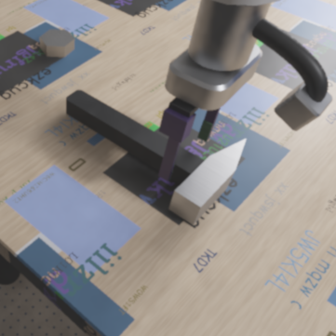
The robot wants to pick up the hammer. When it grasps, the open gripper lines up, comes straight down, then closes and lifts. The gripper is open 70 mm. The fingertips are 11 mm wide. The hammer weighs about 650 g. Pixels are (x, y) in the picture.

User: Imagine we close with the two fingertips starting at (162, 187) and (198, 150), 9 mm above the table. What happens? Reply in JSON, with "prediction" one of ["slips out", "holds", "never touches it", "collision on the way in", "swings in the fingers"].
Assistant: {"prediction": "holds"}
